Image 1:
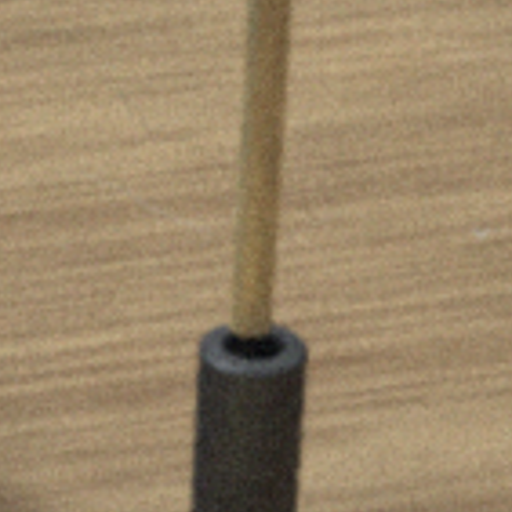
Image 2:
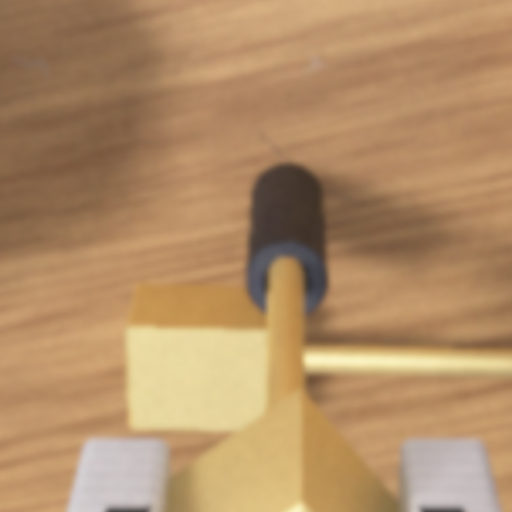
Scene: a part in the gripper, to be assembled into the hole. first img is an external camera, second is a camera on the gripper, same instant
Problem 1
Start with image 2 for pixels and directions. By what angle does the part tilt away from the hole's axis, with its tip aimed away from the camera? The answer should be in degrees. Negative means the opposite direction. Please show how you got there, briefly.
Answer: Tip at [286, 272]
50 mm back along its center line: [284, 485]
If it were straight, that would be at [285, 473]
The difference has a component of 11.8 px away from the camera
At about 9.19 px/mm, that's 11.8 / 9.19 = 1.3 mm
Its tail end leans asin(1.3 / 50) = 1° that way, so its tip points towards the camera
Final answer: -1
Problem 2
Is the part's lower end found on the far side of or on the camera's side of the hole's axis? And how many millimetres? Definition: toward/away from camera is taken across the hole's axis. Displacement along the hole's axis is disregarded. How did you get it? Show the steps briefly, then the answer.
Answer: Image 2: tip at [286, 272], hole at [287, 282]
Image 1: tip at [250, 325], hole at [253, 344]
Let g be the gap along the axis, d the offset away from image 2's camera, and s the offset to the right in image 2
s ≈ -0.2 mm
In image 2 it looks -1.2 mm out along the axis: 0.38 g + 0.93 d = -1.2
In image 1 it looks 1.8 mm out along the axis: 0.88 g - 0.47 d + 0.08 s = 1.8
Solving: g = 1.1 mm, d = -1.8 mm
Final answer: Camera's side, 1.8 mm
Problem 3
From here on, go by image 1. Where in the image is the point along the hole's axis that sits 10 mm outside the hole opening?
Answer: [259, 251]
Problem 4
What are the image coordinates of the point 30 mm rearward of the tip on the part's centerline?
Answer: [267, 42]
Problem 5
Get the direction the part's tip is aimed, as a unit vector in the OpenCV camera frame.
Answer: [-0.01, 0.84, 0.54]
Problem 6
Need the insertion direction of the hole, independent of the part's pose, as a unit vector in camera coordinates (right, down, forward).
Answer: [-0.01, 0.85, 0.52]
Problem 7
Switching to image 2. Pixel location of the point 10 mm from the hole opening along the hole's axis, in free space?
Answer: [287, 314]
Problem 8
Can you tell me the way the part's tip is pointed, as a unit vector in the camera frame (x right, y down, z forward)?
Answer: [0.00, -0.54, 0.84]
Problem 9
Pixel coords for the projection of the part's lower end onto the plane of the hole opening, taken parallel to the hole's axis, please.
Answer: [286, 269]
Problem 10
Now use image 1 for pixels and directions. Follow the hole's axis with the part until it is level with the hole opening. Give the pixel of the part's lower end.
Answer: [249, 335]
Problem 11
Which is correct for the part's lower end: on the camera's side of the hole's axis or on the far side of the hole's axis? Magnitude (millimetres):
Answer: Far side, 1.7 mm
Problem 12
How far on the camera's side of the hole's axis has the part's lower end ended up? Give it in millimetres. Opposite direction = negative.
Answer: -1.7
